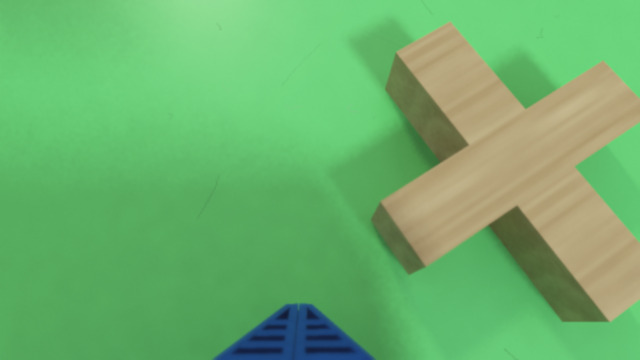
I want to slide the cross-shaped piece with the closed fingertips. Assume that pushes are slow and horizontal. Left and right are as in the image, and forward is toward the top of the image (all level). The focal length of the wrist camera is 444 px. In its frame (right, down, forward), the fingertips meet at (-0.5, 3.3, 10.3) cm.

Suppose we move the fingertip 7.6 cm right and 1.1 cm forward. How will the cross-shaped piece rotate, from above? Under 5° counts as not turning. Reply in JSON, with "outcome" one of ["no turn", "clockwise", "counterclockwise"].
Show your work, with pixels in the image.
The push goes from (299, 321) to (612, 271).
In the image, it goes mostly right.
The center of mass is at (505, 168).
The push's line passes below the center of mass.
Pushing right, below the center of mass, turns it counterclockwise.
Answer: {"outcome": "counterclockwise"}

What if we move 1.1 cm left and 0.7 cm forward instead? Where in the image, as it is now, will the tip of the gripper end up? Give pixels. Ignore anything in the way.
(253, 288)

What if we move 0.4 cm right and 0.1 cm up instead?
(317, 321)

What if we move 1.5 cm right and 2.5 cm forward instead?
(360, 217)
